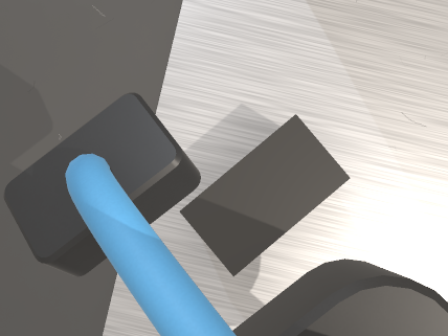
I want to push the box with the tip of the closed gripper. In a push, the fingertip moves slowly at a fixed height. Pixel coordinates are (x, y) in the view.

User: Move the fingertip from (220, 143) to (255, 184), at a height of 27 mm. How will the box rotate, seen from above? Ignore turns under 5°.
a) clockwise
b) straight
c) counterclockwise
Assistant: b
